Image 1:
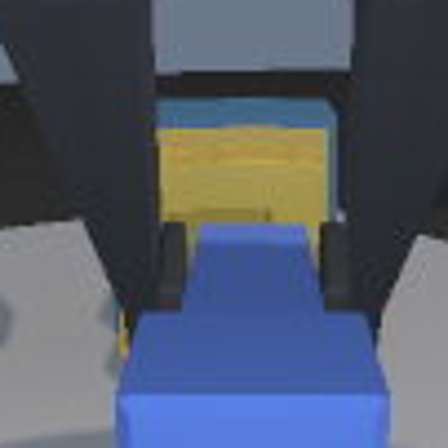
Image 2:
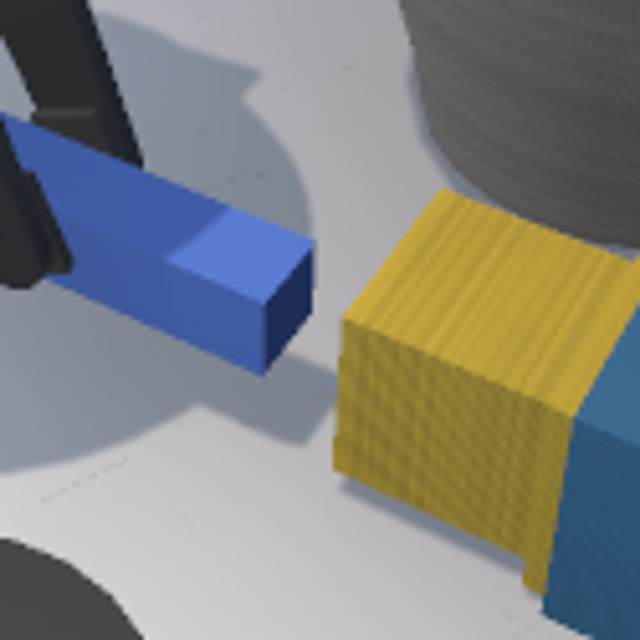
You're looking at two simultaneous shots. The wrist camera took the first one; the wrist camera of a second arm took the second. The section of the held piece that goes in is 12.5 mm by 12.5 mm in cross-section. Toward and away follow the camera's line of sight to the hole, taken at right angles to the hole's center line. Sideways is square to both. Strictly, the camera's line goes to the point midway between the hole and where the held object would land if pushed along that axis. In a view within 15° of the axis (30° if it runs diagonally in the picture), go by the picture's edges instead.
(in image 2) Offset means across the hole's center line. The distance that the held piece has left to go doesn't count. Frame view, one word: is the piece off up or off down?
down
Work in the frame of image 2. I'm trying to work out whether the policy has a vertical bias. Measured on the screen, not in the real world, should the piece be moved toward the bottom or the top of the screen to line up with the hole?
Top
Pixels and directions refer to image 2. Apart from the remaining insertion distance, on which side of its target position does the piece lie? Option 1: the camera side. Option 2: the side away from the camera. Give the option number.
1
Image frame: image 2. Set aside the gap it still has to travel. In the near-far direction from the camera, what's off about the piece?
It's too near the camera.
